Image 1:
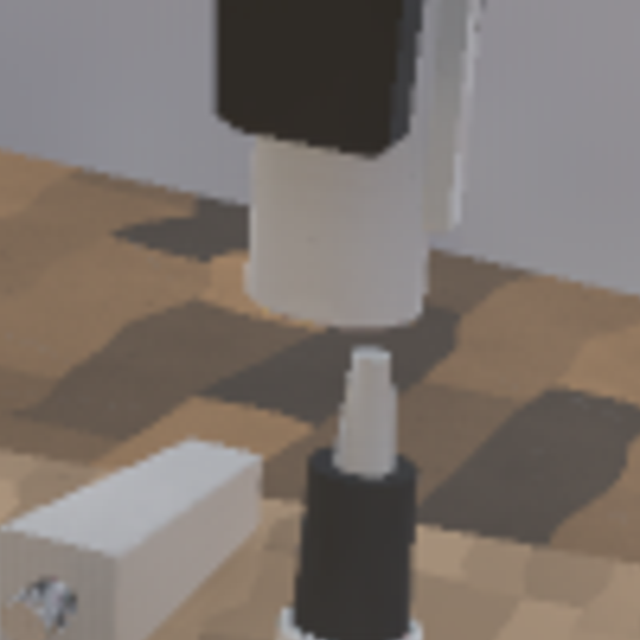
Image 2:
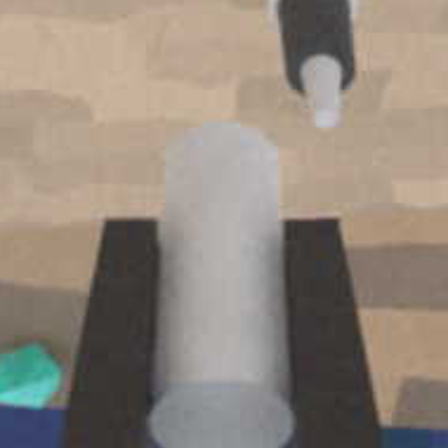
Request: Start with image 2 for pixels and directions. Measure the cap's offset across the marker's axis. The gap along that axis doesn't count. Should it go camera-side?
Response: No.
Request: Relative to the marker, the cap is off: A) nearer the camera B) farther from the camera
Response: A
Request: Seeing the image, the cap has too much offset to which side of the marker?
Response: The left
